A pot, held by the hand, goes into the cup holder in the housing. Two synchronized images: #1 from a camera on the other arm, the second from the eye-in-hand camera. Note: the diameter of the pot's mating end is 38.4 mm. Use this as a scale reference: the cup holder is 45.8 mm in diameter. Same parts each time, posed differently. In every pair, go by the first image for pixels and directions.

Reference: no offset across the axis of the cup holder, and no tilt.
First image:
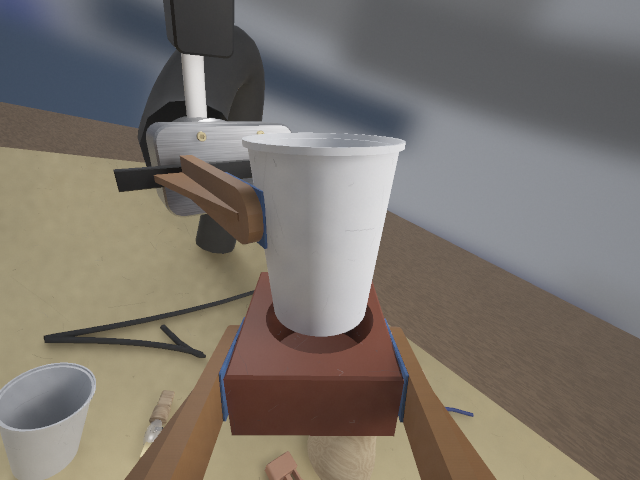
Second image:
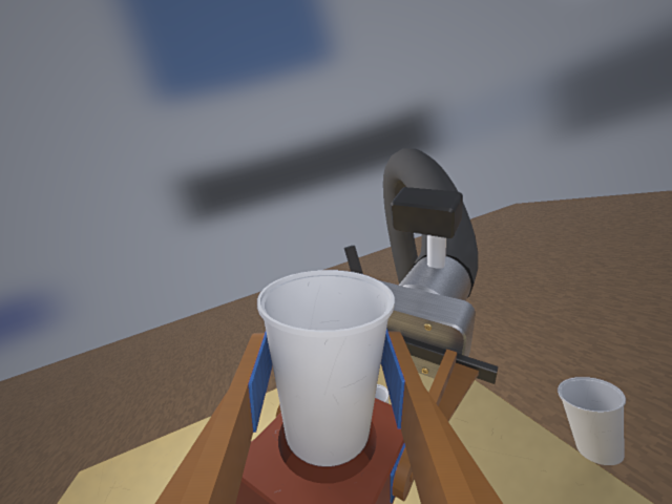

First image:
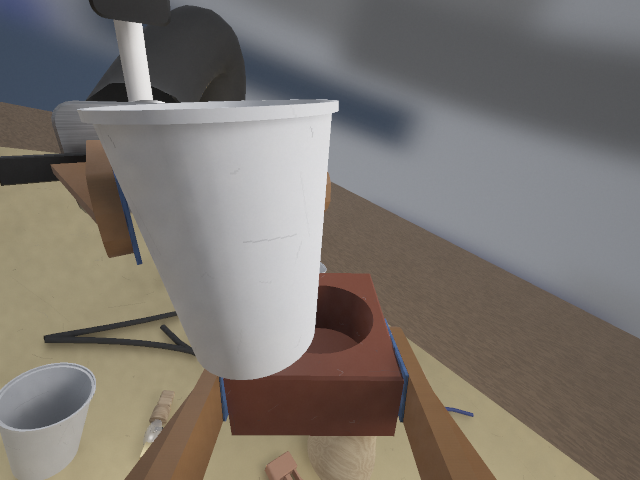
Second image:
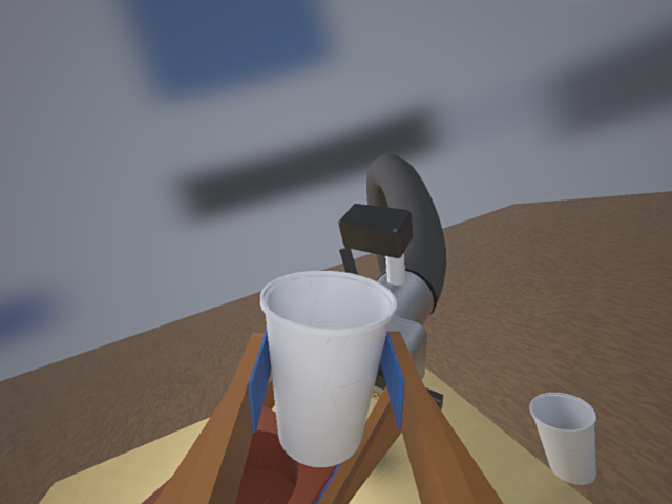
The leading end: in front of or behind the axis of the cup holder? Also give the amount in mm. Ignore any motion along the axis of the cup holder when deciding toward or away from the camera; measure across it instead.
In front, 25.0 mm
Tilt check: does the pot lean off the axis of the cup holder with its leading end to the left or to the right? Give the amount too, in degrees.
Right, 2.7 degrees
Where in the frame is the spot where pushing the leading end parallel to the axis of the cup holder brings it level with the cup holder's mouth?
(259, 362)

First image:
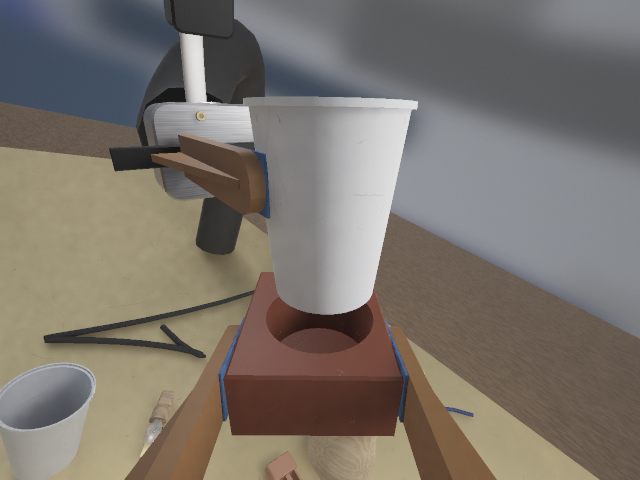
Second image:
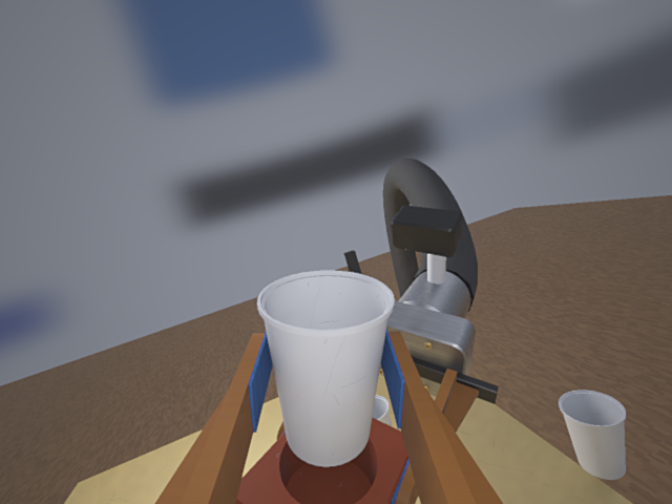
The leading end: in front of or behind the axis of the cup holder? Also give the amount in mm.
In front, 2.0 mm
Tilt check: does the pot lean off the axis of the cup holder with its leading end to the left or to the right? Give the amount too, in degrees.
0.0 degrees
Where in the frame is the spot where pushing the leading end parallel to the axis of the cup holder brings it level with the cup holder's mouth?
(323, 317)

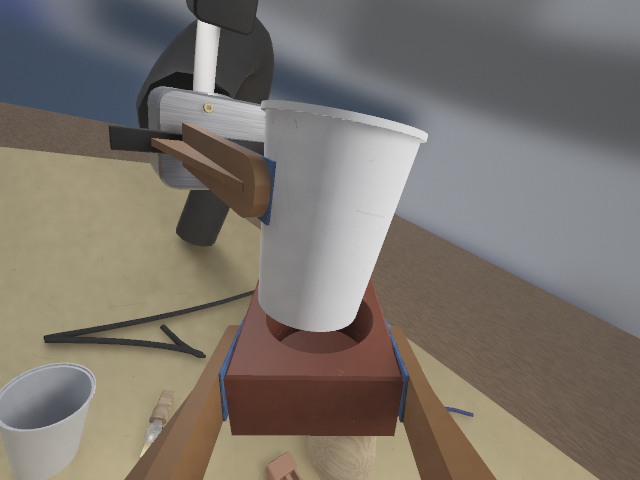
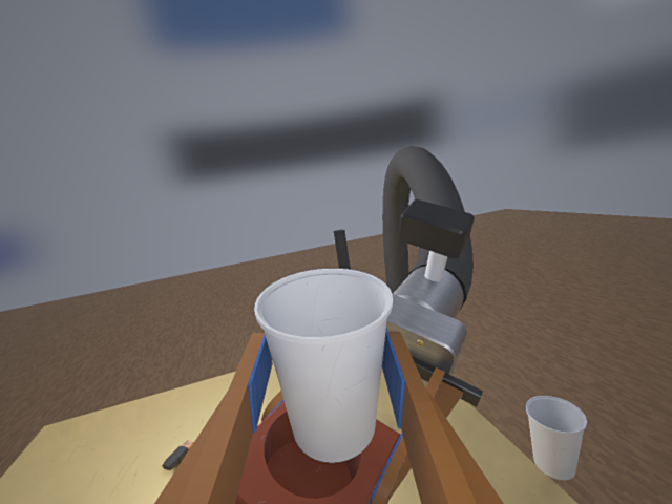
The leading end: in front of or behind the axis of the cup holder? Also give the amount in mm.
In front, 7.6 mm
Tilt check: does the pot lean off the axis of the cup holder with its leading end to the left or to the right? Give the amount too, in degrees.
Left, 9.8 degrees
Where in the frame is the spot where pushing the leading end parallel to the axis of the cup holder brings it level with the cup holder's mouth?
(307, 325)

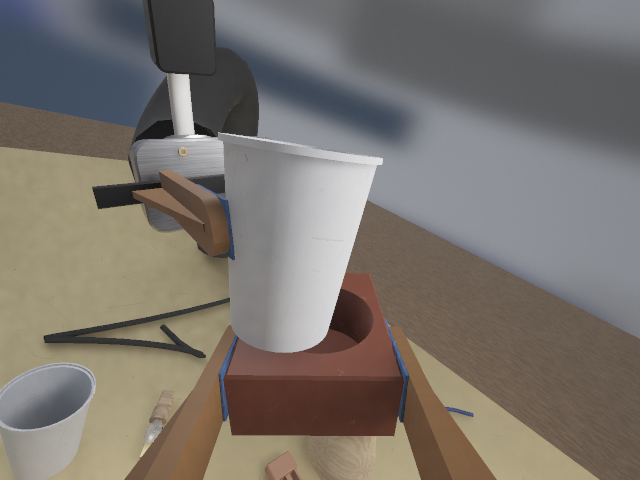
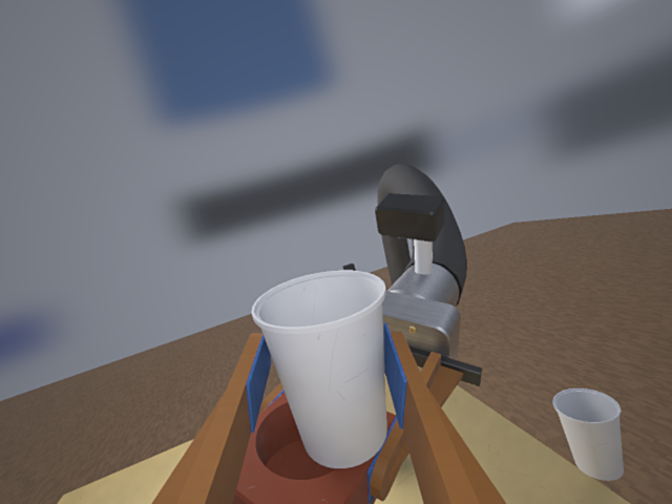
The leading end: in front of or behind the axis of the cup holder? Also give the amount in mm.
In front, 7.6 mm
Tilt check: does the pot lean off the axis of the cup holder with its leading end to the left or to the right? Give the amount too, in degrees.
Left, 7.8 degrees
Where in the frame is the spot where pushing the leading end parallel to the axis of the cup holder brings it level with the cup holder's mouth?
(281, 326)
